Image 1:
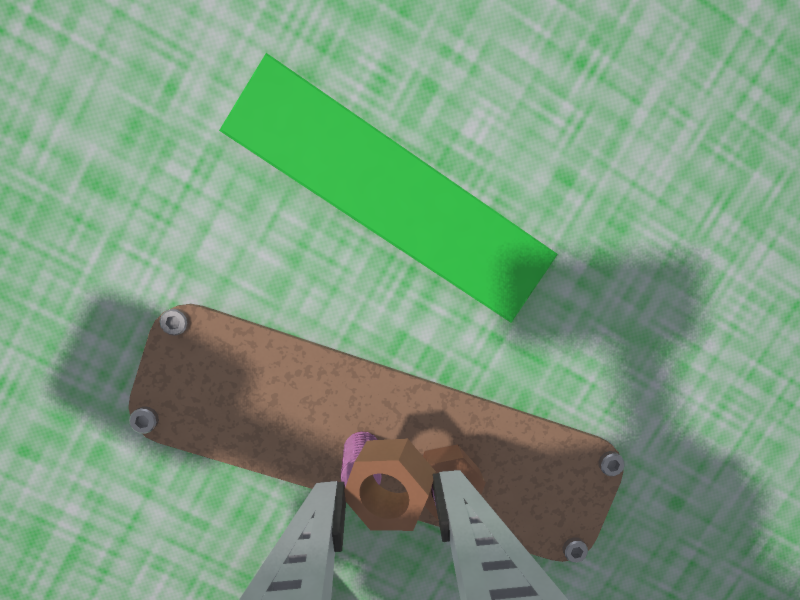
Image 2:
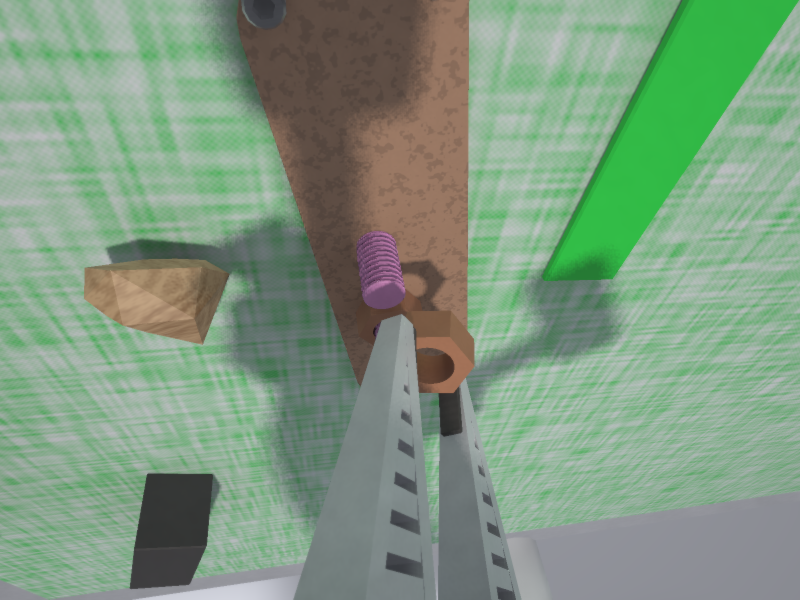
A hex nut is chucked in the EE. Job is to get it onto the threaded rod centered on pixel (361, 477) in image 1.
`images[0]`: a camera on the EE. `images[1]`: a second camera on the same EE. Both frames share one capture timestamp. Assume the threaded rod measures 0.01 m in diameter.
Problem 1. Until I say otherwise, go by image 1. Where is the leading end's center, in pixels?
(394, 472)

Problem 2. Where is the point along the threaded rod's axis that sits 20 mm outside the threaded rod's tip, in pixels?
(360, 526)

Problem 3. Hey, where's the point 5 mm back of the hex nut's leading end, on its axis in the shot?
(388, 485)

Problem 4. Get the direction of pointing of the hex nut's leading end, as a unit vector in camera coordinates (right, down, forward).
[0.24, -0.26, 0.94]

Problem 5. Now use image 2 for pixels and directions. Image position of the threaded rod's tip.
(384, 296)

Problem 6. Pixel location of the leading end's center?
(431, 338)

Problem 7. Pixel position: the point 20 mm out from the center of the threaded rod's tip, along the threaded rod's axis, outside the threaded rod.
(397, 372)

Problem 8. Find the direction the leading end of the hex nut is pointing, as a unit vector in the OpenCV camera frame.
[0.11, -0.61, 0.78]

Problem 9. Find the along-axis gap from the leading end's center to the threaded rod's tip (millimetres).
10.2 mm

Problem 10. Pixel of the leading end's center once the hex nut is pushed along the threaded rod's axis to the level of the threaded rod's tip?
(423, 302)

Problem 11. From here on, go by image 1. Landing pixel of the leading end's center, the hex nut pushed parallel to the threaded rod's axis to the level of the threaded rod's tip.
(392, 451)

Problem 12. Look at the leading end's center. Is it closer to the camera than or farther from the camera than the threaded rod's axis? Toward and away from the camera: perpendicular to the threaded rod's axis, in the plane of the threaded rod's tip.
Closer

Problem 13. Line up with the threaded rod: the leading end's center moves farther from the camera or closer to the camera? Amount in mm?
Farther, 6.1 mm

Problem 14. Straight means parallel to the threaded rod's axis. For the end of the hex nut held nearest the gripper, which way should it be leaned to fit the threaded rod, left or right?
right

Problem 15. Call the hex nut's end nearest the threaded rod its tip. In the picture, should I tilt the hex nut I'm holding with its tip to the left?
Yes

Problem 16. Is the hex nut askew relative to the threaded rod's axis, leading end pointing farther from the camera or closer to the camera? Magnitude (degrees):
Closer, 7.3°

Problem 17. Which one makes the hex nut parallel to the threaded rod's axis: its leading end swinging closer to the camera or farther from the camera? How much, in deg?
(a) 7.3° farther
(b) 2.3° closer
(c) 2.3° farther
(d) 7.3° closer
a
